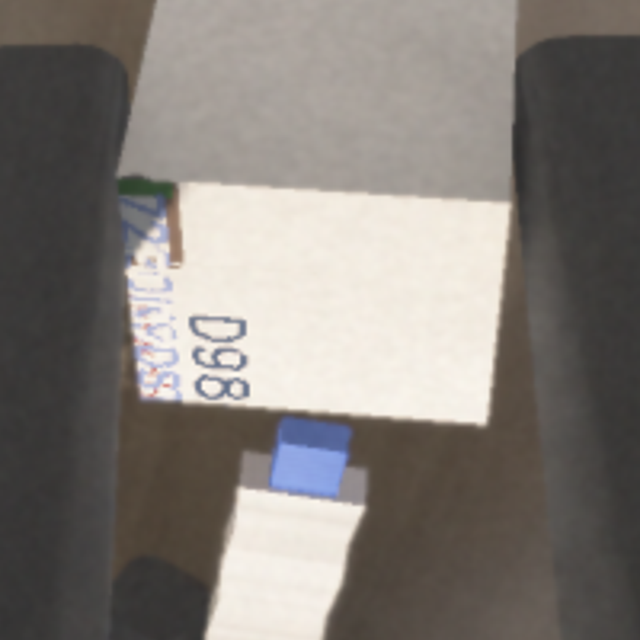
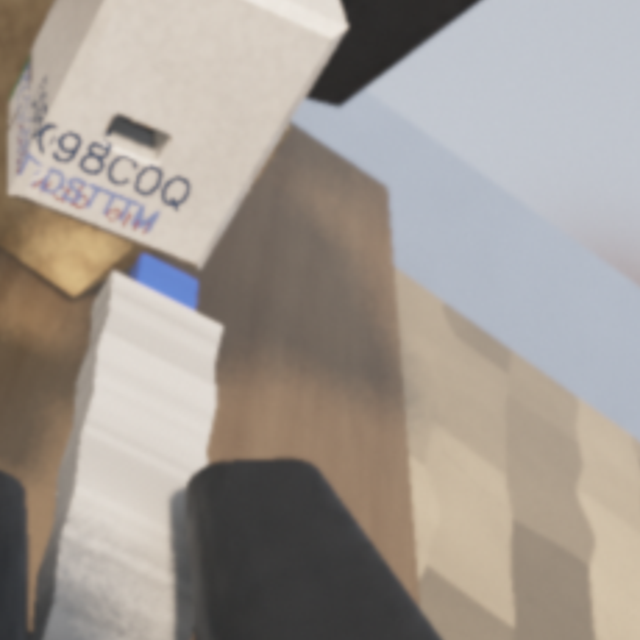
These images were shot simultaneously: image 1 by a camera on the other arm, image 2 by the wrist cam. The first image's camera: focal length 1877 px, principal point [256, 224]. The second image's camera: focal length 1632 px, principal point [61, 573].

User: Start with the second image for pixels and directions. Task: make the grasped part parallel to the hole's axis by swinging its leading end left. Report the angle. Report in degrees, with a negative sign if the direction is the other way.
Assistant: 7
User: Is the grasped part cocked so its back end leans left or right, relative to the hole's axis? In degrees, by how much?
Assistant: Left, 7°
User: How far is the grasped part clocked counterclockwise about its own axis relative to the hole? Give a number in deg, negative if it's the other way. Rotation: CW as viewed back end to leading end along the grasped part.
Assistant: -2
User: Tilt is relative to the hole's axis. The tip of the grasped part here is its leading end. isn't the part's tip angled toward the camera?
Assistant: no
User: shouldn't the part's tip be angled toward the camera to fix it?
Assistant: yes
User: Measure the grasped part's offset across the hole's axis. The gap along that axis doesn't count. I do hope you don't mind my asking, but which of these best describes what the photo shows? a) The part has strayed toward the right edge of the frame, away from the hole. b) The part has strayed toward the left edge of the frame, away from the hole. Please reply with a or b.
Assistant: a
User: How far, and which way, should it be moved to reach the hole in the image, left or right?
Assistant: 0.9 mm left
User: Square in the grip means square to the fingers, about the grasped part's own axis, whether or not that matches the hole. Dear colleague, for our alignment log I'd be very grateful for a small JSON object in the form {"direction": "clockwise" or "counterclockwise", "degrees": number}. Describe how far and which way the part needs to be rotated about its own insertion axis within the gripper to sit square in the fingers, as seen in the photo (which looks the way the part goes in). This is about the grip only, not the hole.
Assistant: {"direction": "counterclockwise", "degrees": 28}
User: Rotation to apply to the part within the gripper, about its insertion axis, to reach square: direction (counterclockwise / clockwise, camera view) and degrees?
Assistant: counterclockwise, 28°
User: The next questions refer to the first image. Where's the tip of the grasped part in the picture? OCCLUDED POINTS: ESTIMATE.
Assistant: [315, 434]
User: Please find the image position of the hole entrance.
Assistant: [304, 213]
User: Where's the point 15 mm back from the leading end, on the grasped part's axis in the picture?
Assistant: [280, 568]
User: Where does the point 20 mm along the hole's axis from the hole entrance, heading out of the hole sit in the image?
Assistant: [306, 438]
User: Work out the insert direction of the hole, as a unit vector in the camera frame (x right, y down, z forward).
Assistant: [-0.03, -0.68, -0.74]
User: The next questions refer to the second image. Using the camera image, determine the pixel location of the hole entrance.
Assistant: [135, 140]
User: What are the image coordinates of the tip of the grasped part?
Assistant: [163, 278]
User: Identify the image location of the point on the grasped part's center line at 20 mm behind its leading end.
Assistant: [136, 457]
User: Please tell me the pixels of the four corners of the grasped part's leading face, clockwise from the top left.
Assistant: [142, 251], [199, 280], [183, 305], [127, 276]
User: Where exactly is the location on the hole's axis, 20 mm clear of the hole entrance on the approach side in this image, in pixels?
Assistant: [151, 296]
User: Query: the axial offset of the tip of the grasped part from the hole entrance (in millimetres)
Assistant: 18.6 mm
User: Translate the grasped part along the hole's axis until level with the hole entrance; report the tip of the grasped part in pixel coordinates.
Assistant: [147, 134]
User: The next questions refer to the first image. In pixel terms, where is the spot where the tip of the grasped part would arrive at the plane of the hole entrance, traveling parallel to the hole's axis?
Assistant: [314, 224]
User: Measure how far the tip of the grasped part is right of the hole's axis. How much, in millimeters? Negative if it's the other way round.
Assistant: 0.5
